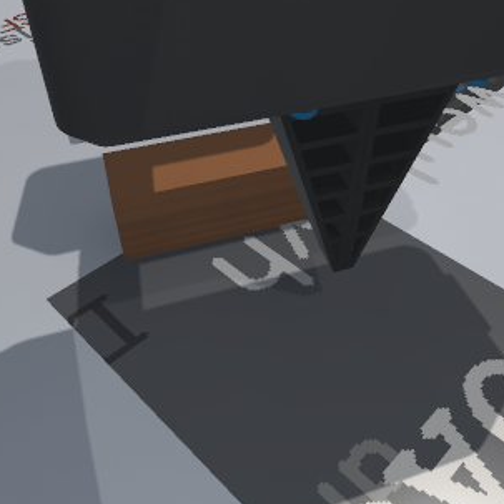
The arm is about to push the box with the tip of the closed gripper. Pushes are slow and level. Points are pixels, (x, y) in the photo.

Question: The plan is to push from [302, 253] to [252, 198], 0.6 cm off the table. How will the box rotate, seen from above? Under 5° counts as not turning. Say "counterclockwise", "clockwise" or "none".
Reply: counterclockwise
